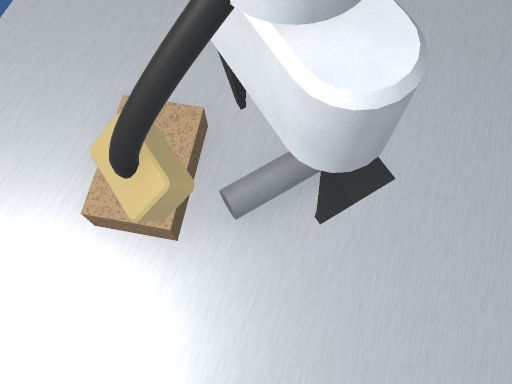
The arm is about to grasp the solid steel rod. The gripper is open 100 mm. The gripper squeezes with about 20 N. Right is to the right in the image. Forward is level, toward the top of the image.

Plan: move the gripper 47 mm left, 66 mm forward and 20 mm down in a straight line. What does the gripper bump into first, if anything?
Nothing
